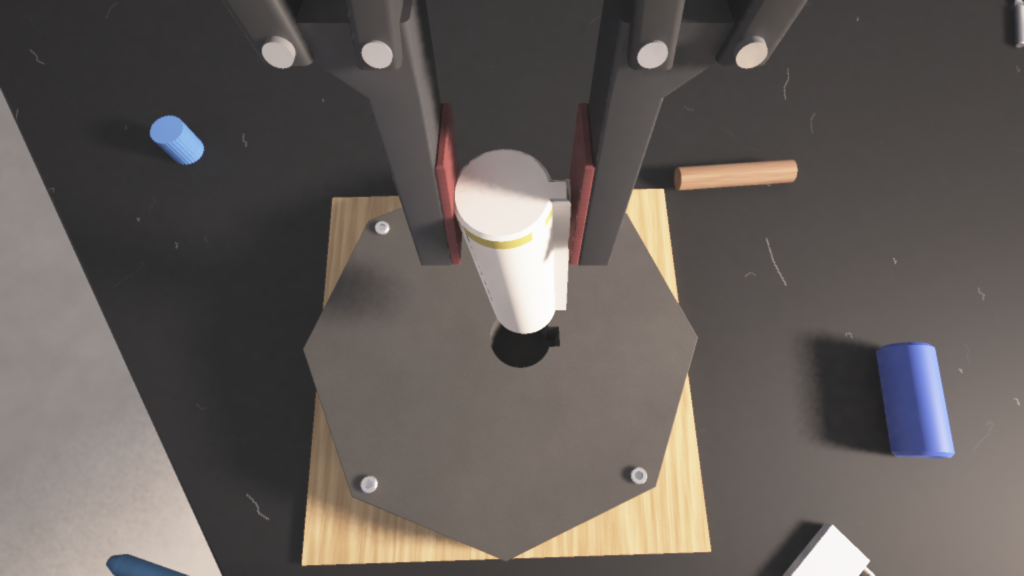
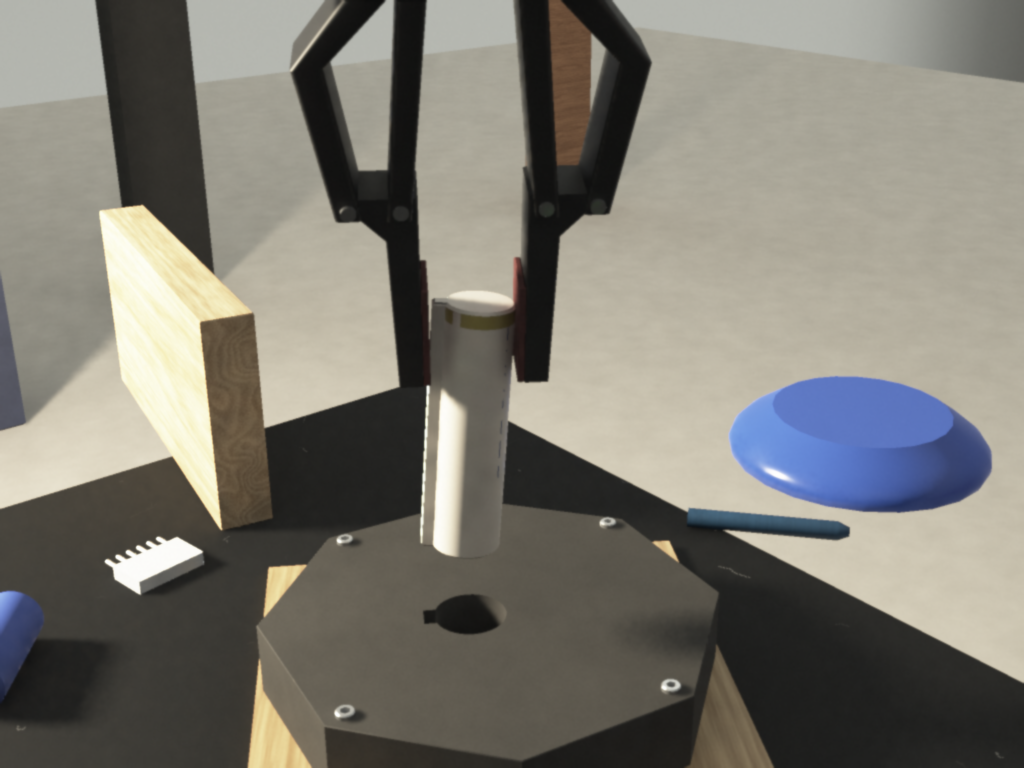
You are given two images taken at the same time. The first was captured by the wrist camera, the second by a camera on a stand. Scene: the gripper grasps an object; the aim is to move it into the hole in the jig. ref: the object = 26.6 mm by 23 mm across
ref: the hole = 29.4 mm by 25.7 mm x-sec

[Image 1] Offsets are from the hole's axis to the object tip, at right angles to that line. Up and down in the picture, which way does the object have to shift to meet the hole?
Down
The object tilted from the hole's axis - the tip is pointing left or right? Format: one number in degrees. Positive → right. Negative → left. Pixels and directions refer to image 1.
+4
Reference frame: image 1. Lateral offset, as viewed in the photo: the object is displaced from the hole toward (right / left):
Right
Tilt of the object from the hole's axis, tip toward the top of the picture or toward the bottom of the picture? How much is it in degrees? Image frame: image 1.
0°
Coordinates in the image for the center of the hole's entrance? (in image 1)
(520, 337)
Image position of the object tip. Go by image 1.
(524, 303)
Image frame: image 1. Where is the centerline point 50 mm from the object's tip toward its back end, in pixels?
(514, 253)
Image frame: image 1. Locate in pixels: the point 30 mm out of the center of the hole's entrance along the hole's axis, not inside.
(521, 318)
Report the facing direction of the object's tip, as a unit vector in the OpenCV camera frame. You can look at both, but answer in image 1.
[0.07, 0.31, 0.95]
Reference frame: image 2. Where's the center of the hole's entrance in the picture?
(470, 613)
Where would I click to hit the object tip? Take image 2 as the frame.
(465, 543)
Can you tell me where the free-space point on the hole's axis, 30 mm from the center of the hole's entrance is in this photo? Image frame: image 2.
(468, 539)
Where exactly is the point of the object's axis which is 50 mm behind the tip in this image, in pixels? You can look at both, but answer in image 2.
(473, 408)
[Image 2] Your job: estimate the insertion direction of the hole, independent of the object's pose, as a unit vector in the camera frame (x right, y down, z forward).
[0.01, 0.92, 0.39]
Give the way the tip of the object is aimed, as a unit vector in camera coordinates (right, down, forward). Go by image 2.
[-0.07, 0.92, 0.38]
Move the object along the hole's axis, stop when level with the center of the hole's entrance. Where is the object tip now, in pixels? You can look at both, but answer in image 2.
(467, 622)
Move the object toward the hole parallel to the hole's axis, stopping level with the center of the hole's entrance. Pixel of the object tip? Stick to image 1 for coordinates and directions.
(523, 325)
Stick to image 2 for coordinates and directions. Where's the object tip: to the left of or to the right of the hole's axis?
Left
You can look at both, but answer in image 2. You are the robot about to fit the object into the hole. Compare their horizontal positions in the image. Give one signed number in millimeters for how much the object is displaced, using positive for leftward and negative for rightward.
+1 mm
